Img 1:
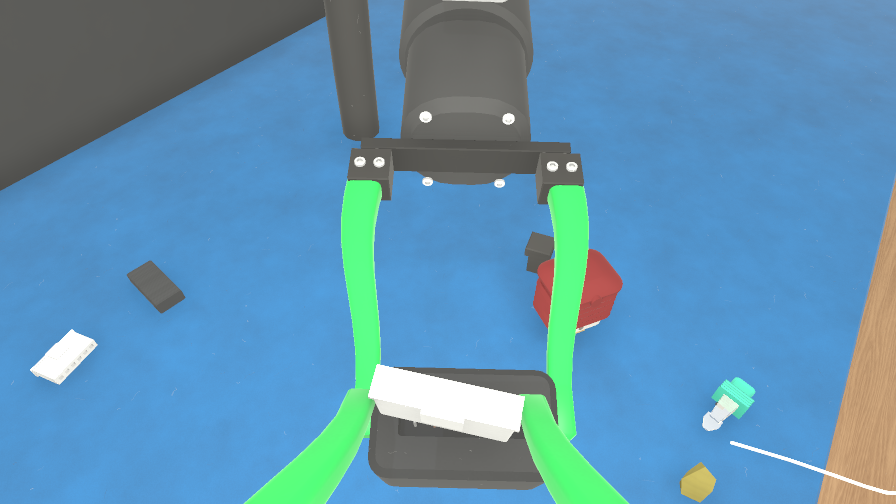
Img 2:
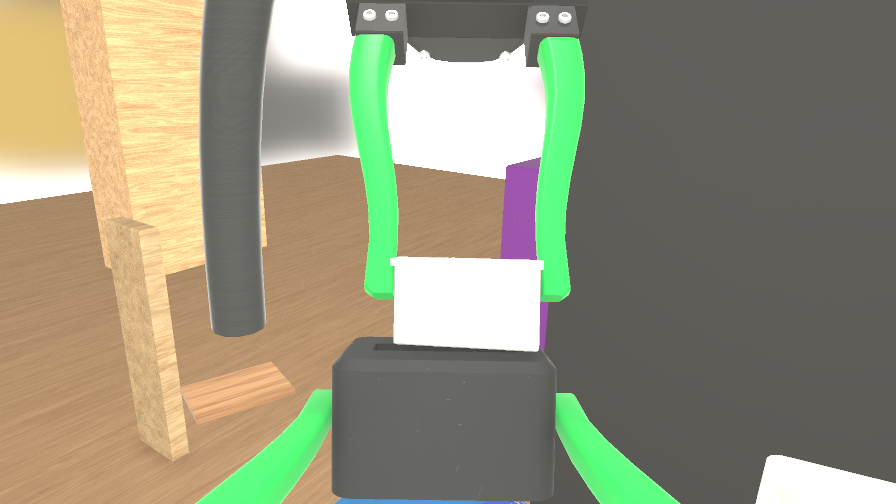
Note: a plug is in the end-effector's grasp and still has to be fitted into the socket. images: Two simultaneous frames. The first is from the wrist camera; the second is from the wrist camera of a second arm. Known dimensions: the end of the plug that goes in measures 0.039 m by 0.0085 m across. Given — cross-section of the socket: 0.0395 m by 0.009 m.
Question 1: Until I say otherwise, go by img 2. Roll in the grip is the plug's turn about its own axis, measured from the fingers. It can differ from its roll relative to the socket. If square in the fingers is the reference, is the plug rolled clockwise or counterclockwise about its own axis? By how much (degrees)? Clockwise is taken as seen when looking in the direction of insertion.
Clockwise, 11°
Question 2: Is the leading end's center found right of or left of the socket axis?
Right
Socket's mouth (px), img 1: [463, 421]
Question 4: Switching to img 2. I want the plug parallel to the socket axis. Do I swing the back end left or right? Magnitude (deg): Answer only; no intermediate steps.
0°
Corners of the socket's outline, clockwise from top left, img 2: [376, 343], [515, 345], [519, 352], [371, 350]
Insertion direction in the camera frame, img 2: [-0.02, 1.00, 0.05]
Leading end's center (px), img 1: [445, 413]
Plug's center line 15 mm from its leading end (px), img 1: [446, 403]
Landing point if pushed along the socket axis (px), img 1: [445, 414]
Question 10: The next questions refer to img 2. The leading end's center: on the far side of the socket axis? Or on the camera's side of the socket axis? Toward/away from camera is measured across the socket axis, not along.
Camera's side
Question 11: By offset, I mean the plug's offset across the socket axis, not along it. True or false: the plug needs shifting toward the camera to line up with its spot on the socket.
False
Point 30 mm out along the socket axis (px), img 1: [468, 400]
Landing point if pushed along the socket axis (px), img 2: [466, 349]
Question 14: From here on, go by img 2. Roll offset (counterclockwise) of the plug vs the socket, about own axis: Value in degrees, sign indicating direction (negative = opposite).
-11
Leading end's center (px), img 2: [466, 344]
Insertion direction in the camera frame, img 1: [-0.01, 0.45, 0.89]
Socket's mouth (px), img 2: [445, 347]
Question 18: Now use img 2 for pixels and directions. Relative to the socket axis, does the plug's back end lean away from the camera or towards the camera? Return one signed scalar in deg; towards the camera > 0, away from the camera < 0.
0
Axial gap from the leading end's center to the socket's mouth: 1 mm
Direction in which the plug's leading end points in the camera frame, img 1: [-0.01, 0.45, 0.89]
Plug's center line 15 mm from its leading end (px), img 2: [467, 289]
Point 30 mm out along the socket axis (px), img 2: [447, 238]
